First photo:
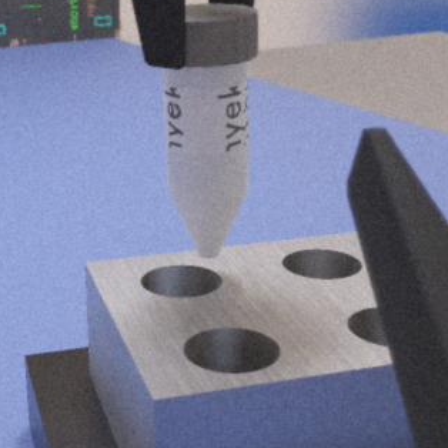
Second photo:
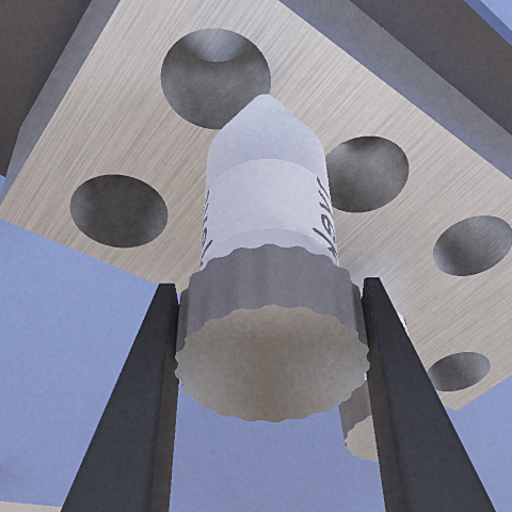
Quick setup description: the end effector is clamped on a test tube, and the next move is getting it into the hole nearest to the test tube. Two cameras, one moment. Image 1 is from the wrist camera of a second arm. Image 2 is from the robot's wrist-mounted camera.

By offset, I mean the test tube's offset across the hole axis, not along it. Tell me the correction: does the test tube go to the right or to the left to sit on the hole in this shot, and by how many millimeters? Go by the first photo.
To the left, 10 millimeters

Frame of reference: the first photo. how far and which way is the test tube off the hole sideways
10 mm right

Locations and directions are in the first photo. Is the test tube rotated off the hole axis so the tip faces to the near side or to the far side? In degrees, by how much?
far side, 3 deg

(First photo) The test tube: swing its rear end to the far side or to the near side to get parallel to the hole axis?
far side

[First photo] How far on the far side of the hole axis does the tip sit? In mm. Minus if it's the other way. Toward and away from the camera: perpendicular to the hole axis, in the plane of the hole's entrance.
8

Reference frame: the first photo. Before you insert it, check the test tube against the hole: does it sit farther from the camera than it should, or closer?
Farther
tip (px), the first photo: (209, 254)
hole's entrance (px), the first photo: (181, 280)
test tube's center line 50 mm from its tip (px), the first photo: (206, 119)
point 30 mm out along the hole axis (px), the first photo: (180, 199)
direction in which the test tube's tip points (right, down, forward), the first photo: [0.05, 0.94, 0.35]
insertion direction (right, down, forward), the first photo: [0.02, 0.95, 0.30]
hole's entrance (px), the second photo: (216, 82)
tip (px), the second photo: (264, 106)
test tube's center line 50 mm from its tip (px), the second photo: (269, 234)
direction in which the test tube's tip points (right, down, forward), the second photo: [-0.07, -0.76, 0.65]
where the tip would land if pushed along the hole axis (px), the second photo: (263, 92)
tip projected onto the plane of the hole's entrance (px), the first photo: (209, 271)
